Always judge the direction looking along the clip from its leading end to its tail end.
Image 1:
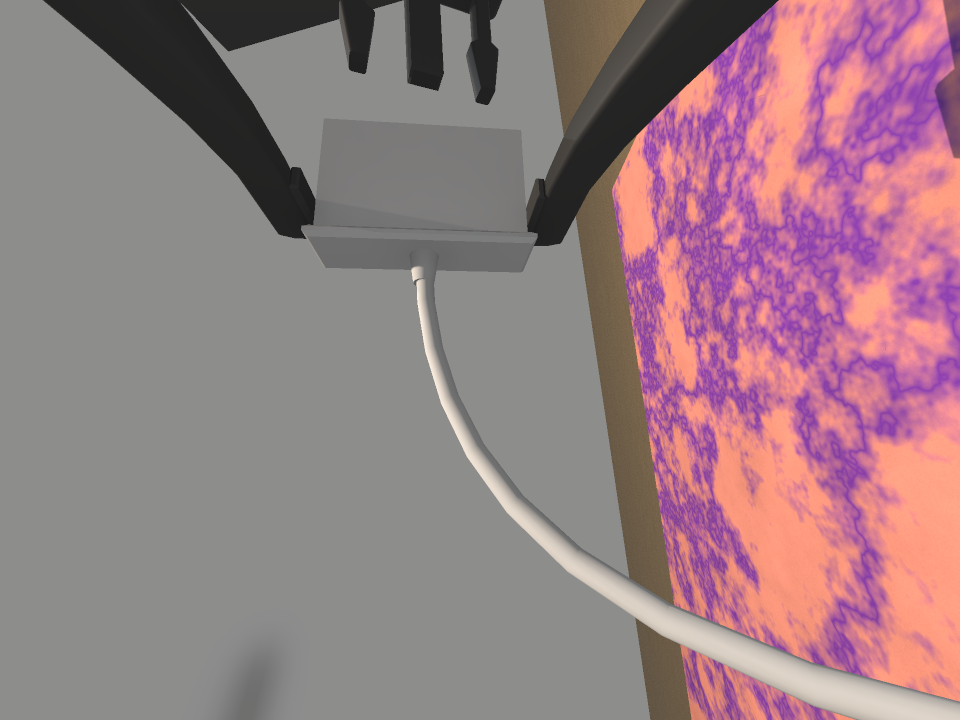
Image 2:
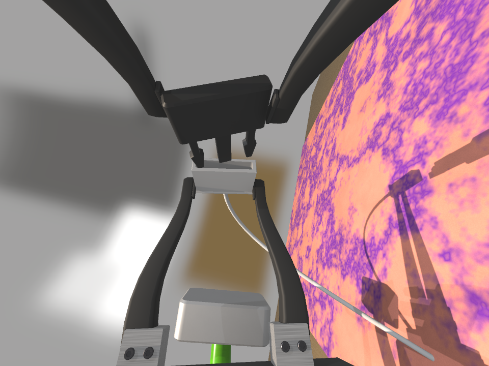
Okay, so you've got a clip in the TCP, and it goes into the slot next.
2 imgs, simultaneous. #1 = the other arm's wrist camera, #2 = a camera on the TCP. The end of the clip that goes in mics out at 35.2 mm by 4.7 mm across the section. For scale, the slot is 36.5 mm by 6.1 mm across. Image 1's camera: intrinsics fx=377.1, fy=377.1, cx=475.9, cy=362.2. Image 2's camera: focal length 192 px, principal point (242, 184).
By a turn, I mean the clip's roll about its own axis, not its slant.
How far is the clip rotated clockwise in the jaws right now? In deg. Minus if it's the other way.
15.5

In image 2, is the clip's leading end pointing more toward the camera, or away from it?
Away
